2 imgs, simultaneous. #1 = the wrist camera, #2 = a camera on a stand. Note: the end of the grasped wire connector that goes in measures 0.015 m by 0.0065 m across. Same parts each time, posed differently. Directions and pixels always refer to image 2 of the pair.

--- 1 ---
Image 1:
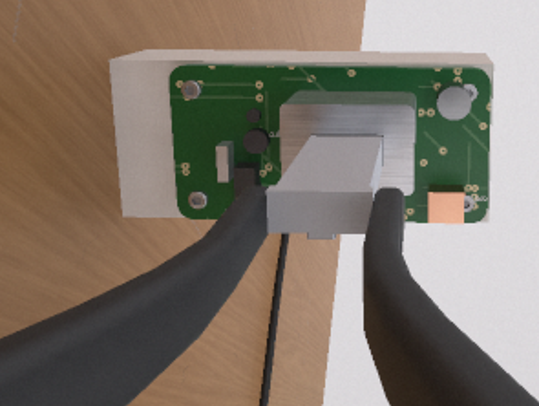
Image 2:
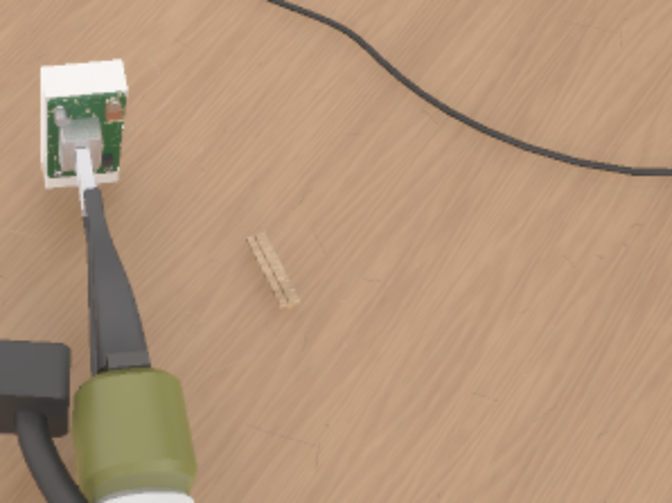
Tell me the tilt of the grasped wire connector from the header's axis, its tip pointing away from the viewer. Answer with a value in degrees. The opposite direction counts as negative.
0
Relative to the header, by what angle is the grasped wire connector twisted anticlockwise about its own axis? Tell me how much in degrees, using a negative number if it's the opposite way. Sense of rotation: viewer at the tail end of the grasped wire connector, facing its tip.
0
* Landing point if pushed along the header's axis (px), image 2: x=81, y=155

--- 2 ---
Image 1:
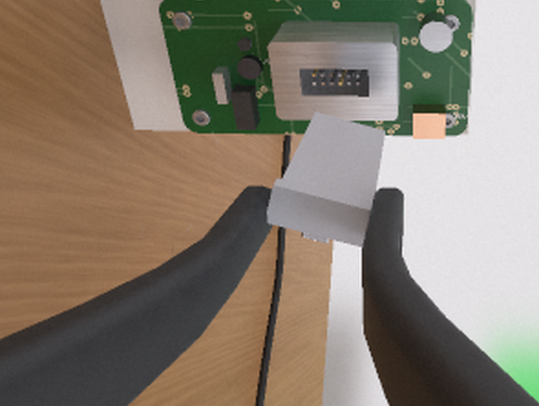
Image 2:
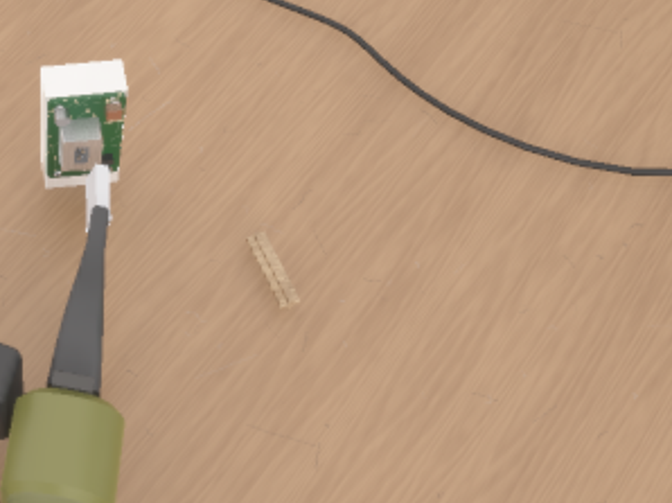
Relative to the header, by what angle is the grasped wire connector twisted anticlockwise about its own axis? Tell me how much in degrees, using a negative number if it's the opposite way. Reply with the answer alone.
-16
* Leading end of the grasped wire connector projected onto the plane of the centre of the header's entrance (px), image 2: x=93, y=150
